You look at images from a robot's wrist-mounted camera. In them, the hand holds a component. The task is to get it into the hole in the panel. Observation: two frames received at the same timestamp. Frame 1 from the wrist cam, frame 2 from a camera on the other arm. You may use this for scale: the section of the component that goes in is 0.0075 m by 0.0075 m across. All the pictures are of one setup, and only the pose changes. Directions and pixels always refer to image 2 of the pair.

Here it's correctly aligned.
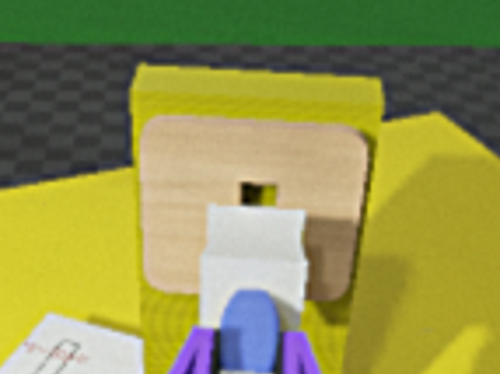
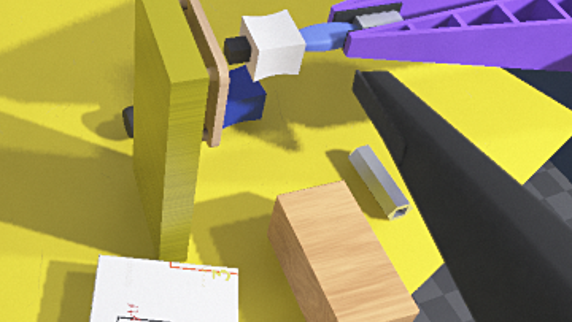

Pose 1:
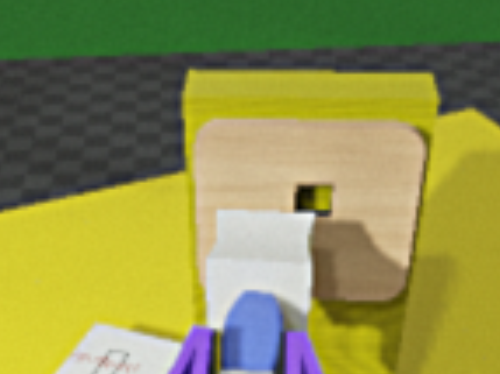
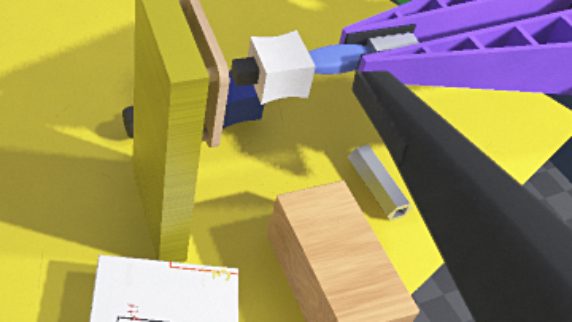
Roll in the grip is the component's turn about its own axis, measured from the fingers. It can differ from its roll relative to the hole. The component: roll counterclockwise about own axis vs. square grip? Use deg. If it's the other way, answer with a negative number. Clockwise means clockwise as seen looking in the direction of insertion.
1.9
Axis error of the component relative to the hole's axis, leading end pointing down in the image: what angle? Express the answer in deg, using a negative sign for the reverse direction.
-1.0
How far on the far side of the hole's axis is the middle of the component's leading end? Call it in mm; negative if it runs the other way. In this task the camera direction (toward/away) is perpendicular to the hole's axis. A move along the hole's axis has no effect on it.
-5.7

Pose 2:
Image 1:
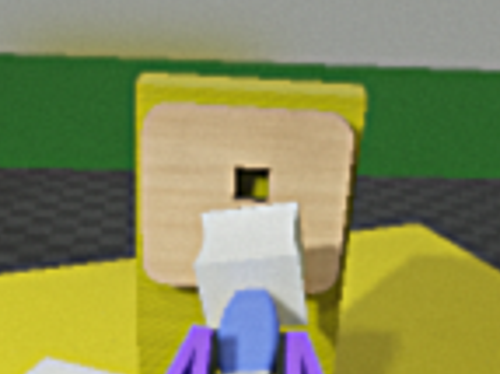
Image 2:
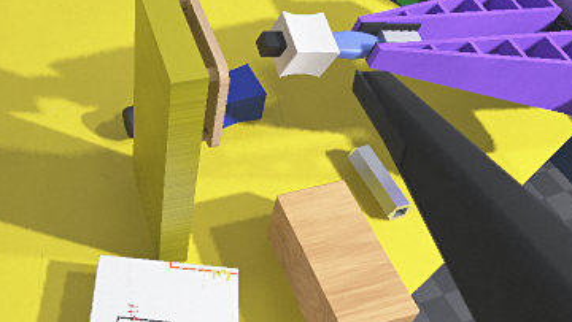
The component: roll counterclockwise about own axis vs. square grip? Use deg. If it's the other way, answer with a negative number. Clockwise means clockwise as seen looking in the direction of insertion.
11.2
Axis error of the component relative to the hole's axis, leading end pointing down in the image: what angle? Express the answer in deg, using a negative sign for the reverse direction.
-8.4
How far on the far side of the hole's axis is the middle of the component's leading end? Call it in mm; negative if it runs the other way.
1.7

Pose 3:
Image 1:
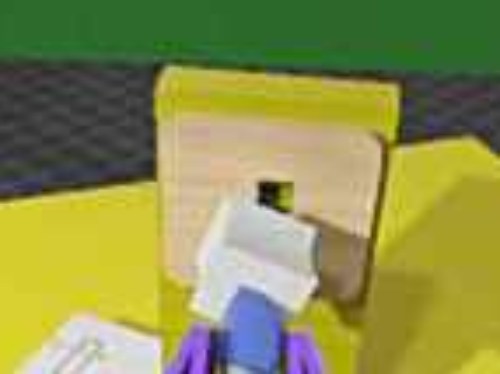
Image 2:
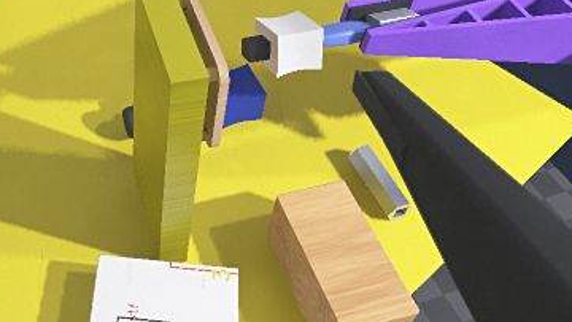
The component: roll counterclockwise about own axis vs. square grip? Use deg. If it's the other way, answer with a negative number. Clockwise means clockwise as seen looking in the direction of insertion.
-21.2
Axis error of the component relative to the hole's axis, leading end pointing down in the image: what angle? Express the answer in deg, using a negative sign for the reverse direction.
1.2
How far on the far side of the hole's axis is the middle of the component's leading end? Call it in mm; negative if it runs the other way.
-3.7

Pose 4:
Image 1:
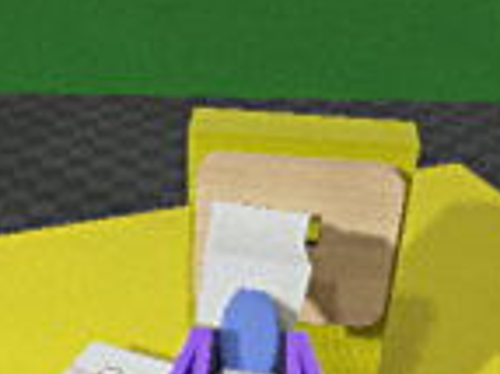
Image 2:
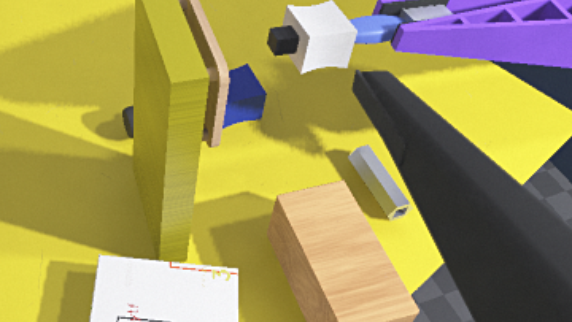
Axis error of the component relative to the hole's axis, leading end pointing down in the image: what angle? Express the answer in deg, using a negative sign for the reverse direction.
-1.4
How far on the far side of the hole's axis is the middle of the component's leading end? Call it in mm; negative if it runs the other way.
-17.4
